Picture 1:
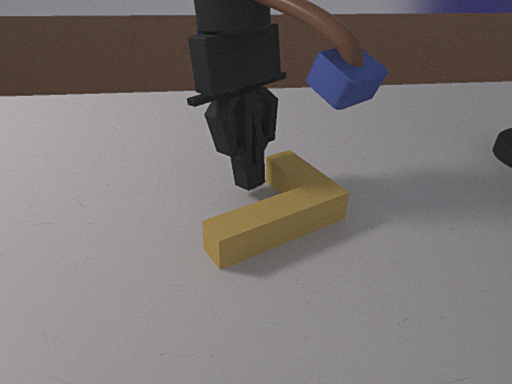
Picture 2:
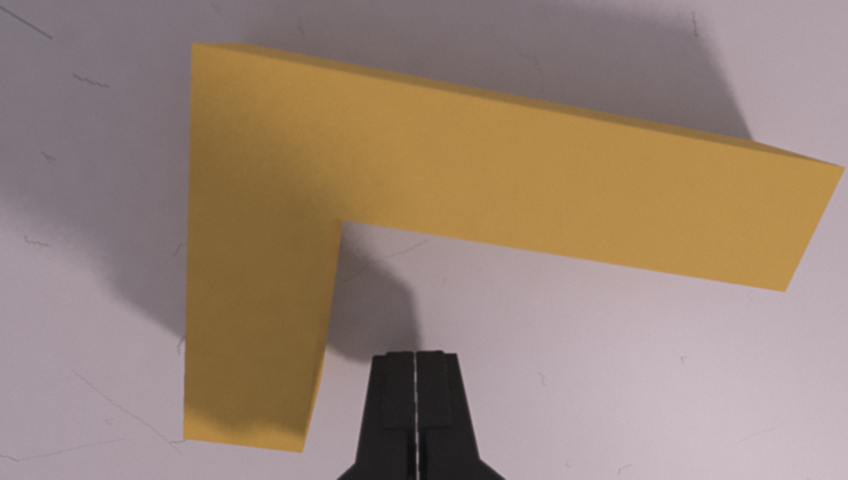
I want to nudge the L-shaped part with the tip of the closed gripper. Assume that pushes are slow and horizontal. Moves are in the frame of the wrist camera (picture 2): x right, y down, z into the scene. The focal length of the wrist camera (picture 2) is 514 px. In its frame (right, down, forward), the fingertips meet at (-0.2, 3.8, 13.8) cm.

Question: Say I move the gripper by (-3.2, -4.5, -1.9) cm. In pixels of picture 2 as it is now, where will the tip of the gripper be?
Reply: (274, 210)

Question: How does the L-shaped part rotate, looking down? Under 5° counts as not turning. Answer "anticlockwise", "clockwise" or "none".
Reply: clockwise
